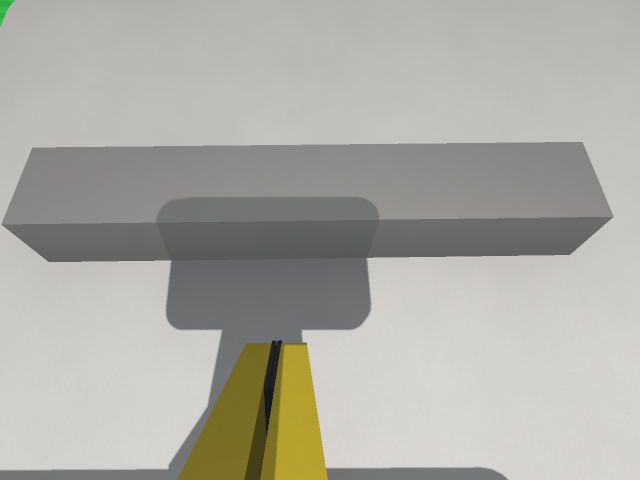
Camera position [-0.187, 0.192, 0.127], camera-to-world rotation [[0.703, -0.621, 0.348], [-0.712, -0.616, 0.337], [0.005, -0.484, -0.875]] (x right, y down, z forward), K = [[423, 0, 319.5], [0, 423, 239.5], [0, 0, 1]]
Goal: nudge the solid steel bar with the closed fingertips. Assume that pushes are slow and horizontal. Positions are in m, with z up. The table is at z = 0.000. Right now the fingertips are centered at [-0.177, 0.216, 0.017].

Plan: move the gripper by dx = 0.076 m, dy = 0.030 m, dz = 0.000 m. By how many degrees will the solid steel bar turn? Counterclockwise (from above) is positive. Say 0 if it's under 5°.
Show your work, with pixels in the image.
The push goes from [278, 367] to [381, 141].
In the image, it goes mostly up.
The center of mass is at [310, 203]. Projected to the push's height, it's at [310, 194].
The push's line passes right of the center of mass.
Pushing up, right of the center of mass, turns it counterclockwise.
Answer: 21

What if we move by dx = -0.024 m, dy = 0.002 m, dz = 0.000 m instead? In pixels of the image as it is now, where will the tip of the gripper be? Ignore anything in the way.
[198, 434]

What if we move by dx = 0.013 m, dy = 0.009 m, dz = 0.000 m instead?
[290, 308]

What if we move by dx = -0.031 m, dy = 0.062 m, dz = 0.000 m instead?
[44, 288]

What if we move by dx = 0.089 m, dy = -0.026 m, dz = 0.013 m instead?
[571, 191]

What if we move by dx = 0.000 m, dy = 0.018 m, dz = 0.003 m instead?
[230, 315]
